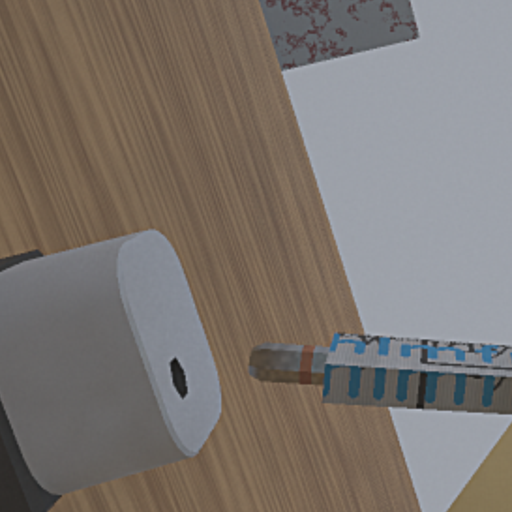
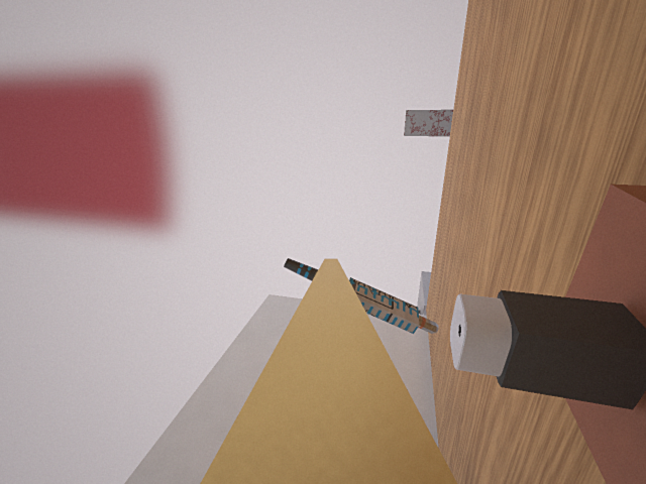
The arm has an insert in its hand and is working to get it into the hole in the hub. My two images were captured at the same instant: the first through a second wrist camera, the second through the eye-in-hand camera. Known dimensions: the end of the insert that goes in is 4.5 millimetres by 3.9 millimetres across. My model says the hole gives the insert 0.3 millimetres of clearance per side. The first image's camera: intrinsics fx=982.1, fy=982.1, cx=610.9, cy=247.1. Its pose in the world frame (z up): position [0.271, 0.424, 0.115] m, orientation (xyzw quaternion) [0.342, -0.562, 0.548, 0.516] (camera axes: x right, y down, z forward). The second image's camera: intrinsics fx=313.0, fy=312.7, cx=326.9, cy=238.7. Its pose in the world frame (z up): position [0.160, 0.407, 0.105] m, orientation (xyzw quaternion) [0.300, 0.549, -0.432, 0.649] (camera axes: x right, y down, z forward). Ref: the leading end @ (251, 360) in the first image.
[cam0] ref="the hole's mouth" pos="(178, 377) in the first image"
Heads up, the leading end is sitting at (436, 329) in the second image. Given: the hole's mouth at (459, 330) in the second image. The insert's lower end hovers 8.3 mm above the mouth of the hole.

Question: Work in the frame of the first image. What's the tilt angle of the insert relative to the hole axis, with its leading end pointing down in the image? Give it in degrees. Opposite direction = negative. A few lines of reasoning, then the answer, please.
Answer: Leading end at (251, 360)
20 mm back along its center line: (429, 373)
If it were straight, that would be at (424, 312)
The difference has a component of 60.0 px down in the image
At about 8.59 px/mm, that's 60.0 / 8.59 = 7.0 mm
Its rear end leans asin(7.0 / 20) = 20° that way, so its leading end points up in the image
=> -20
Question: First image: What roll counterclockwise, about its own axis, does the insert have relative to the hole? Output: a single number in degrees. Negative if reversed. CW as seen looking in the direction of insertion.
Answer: 4
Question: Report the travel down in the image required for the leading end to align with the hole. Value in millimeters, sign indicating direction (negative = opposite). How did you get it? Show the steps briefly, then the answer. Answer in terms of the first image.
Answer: Leading end at (251, 360), hole at (178, 377)
Gap along the axis ≈ 8.3 mm
Pushed straight in, it lands at (176, 381)
Its miss has a component of 2.8 px down in the image
Scale that way ≈ 8.88 px/mm
Offset = 2.8 / 8.88 = 0.3 mm
=> -0.3
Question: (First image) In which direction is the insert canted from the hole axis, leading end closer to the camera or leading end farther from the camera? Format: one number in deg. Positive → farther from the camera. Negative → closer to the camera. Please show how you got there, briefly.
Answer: If it were straight, the insert would be seen about 77° from end-on
It's seen about 82° from end-on
Its rear end leans 82 - 77 = 5° farther from the camera, so its leading end points closer to the camera
=> -5
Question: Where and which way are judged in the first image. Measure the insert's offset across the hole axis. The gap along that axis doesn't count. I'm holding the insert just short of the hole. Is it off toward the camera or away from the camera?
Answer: It's off toward the camera.
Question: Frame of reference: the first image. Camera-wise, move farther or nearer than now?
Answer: Farther
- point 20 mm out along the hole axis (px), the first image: (353, 329)
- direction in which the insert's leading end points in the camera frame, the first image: [-0.97, -0.10, -0.20]
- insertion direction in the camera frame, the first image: [-0.96, 0.26, -0.13]
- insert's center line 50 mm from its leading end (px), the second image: (315, 275)
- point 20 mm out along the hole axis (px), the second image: (405, 322)
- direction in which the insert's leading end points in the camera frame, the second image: [0.92, 0.40, -0.04]
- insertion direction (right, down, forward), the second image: [0.97, 0.09, -0.22]
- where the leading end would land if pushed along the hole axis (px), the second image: (460, 332)
